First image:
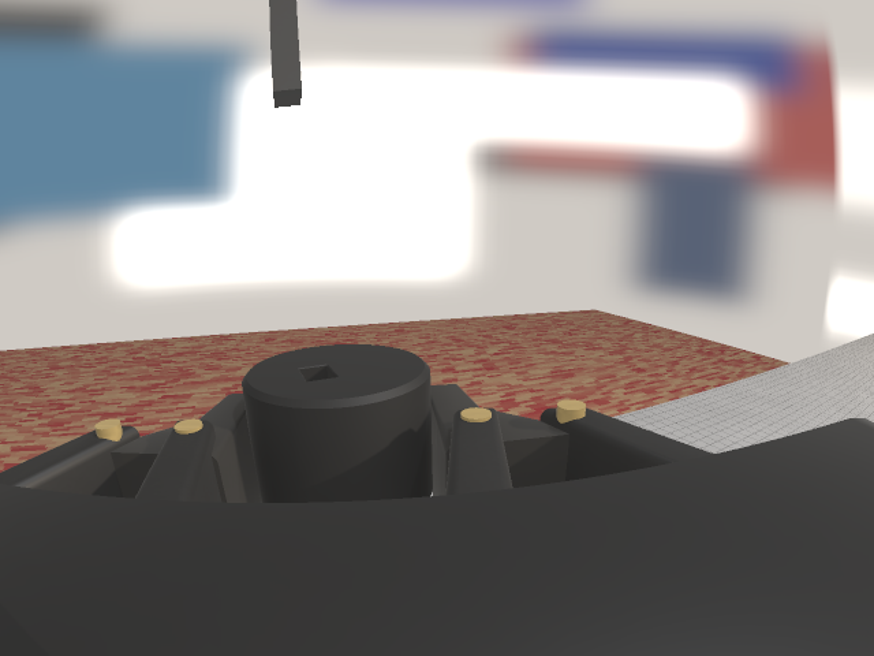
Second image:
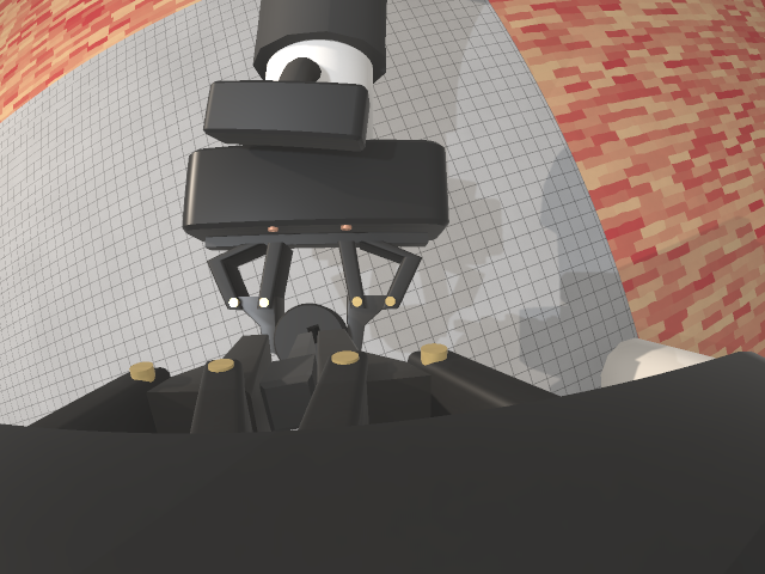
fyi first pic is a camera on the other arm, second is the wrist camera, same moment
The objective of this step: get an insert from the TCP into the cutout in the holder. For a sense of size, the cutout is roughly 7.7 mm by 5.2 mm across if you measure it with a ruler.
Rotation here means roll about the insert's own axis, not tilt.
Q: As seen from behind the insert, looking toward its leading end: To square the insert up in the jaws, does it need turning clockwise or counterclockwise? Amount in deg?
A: clockwise, 7.0 degrees

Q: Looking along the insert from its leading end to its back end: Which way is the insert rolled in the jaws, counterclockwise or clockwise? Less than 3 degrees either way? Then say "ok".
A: clockwise

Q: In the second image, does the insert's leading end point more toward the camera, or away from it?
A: away
